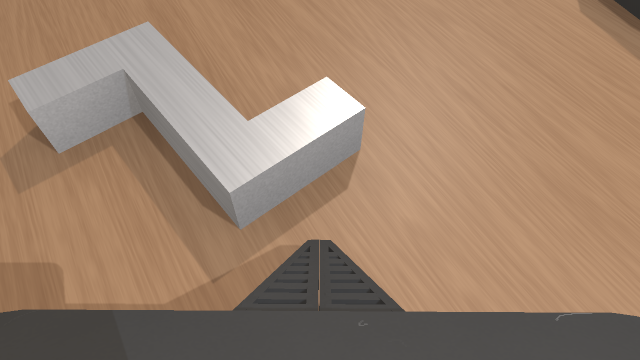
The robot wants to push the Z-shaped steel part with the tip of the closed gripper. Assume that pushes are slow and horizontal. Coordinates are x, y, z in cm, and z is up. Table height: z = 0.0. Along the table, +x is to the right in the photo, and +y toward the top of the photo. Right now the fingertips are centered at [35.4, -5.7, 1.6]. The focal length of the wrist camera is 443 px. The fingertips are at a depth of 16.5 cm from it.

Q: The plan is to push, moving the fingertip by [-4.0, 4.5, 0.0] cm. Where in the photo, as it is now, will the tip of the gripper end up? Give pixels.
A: [227, 156]

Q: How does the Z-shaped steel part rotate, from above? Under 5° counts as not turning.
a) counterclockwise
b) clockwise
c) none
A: c

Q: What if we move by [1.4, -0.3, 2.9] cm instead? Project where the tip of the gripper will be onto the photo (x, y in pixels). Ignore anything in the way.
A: [364, 218]

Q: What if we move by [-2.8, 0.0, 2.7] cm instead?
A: [231, 213]

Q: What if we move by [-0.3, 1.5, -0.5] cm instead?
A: [312, 221]
